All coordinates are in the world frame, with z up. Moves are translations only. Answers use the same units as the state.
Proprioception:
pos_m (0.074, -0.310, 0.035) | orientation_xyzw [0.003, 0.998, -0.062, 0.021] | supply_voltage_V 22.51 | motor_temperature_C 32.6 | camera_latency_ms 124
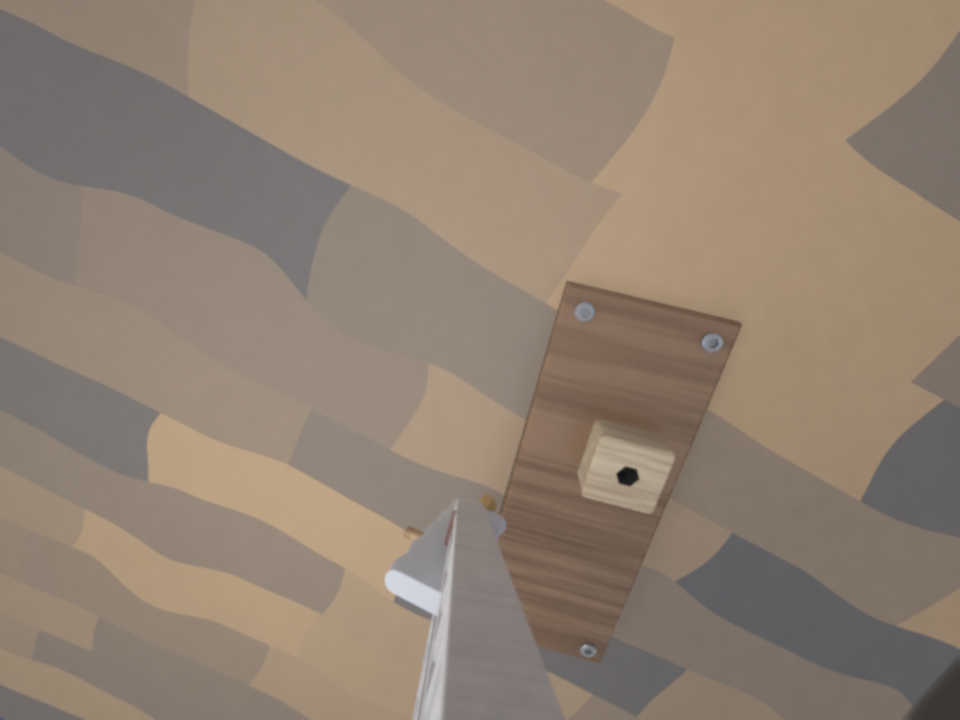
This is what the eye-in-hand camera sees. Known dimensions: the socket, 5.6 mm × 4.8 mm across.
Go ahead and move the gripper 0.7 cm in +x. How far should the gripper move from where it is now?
(0.007, 0.000, 0.000)
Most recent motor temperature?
32.6 C
